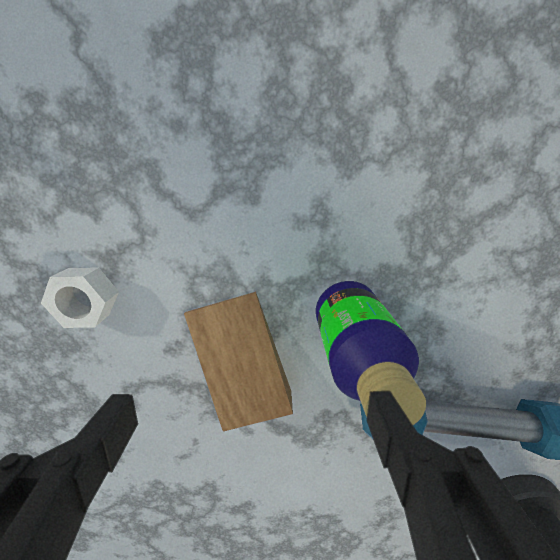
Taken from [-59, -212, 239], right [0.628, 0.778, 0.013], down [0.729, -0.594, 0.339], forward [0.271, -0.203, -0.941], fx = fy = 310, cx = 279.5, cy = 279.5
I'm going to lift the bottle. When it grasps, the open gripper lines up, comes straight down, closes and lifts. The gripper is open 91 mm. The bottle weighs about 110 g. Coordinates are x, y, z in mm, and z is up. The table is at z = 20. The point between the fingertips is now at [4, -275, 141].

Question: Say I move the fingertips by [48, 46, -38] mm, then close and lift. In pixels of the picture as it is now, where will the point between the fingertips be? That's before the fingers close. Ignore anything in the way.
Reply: [385, 366]

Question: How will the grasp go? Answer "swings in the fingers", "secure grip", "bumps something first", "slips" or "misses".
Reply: secure grip

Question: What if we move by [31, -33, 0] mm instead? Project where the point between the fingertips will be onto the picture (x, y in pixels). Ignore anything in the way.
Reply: [240, 489]

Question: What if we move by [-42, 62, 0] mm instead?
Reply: [316, 225]
